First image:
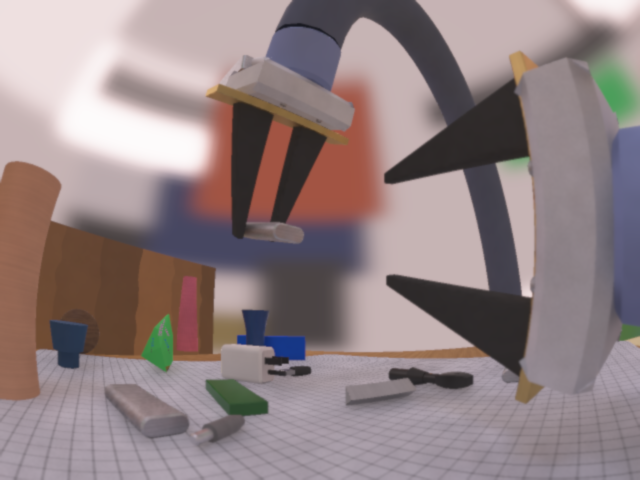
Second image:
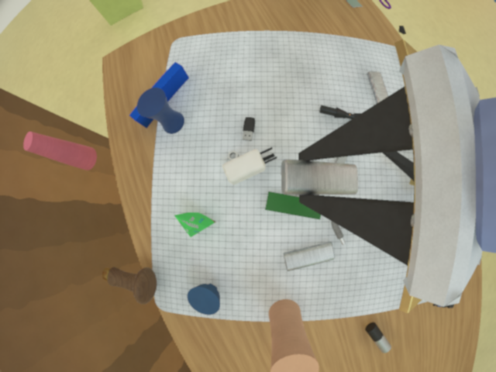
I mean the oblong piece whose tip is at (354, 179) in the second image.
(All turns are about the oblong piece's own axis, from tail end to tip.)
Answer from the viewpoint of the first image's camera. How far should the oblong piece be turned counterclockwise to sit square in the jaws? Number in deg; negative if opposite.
+6
